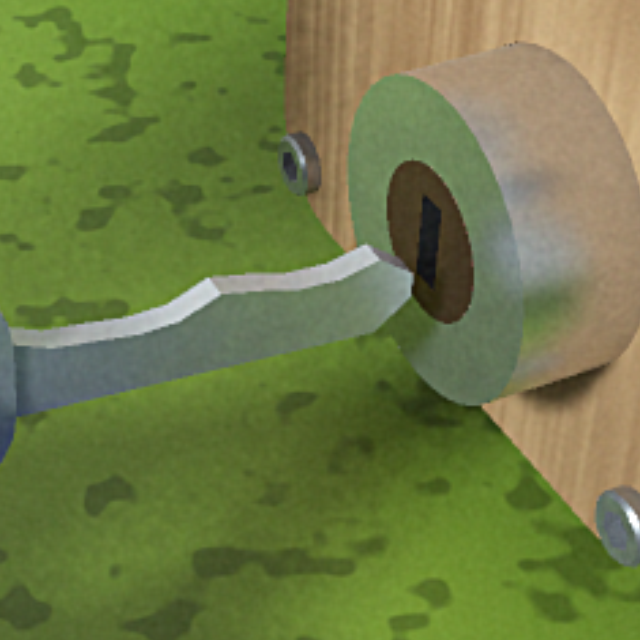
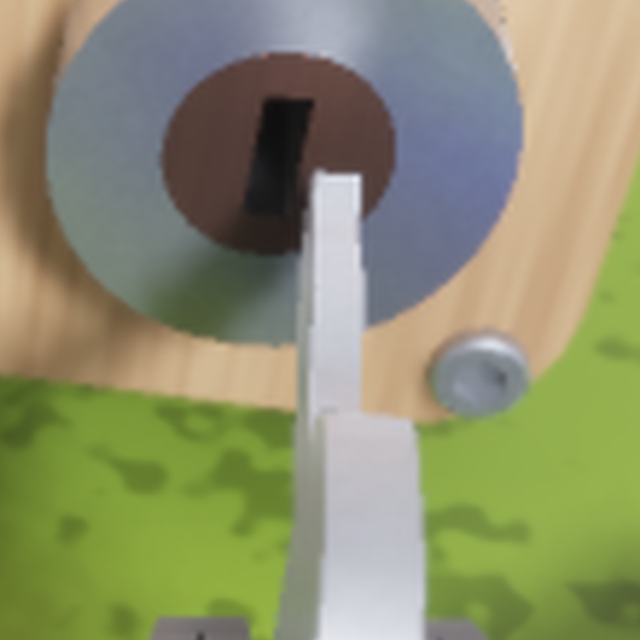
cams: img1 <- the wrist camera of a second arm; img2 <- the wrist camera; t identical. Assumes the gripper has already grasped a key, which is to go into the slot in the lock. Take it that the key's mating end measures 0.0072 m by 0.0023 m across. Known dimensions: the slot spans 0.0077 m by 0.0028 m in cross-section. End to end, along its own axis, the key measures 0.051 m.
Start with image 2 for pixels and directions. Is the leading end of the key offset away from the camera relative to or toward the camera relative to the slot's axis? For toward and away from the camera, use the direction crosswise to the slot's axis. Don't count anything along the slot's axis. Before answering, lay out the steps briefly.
Image 2: leading end at (330, 199), slot at (277, 157)
Image 1: leading end at (404, 277), slot at (429, 242)
Let g be the gap along the axis, d the offset away from image 2's camera, and s the offset to the right in image 2
s ≈ 2.9 mm
In image 2 it looks 2.5 mm out along the axis: 0.48 g + 0.87 d - 0.02 s = 2.5
In image 1 it looks 2.5 mm out along the axis: 0.89 g + 0.22 d - 0.39 s = 2.5
Solving: g = 3.9 mm, d = 0.8 mm
Final answer: away
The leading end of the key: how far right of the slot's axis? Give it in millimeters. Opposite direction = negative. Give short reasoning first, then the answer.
Leading end at (330, 199), slot at (277, 157)
Gap along the axis ≈ 3.9 mm
Pushed straight in, it lands at (328, 165)
Its miss has a component of 51.2 px right
Scale that way ≈ 17.97 px/mm
Offset = 51.2 / 17.97 = 2.8 mm
Final answer: +2.8
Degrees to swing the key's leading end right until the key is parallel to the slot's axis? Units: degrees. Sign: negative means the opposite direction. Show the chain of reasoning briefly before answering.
Leading end at (330, 199)
30 mm back along its center line: (330, 514)
If it were straight, that would be at (346, 542)
The difference has a component of 15.7 px left
At about 23.57 px/mm, that's 15.7 / 23.57 = 0.7 mm
Its back end leans asin(0.7 / 30) = 1° that way, so its leading end points right
Final answer: -1
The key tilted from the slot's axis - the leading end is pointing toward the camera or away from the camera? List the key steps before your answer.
If it were straight, the key would be seen about 30° from end-on
It's seen about 27° from end-on
Its back end leans 30 - 27 = 3° toward the camera, so its leading end points away from the camera
Final answer: away
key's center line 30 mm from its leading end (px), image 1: (33, 362)
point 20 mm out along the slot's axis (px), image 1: (197, 309)
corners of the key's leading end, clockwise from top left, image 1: (398, 257), (413, 273), (410, 297), (396, 281)
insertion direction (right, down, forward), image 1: [0.91, -0.27, 0.31]
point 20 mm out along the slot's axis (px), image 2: (278, 353)
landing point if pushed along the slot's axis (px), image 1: (448, 264)
